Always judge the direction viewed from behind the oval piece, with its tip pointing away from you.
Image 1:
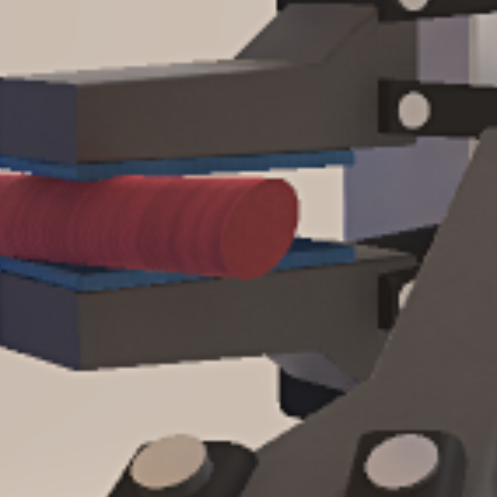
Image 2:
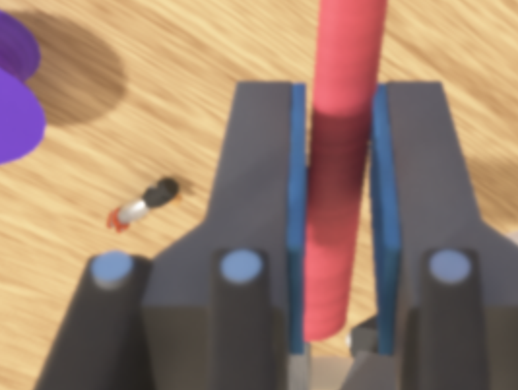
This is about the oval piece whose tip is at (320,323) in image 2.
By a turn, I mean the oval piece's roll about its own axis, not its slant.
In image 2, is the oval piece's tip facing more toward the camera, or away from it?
away
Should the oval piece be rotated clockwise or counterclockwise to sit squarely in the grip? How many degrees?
clockwise, 32°
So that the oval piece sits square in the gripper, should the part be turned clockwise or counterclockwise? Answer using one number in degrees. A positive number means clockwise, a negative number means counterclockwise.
32
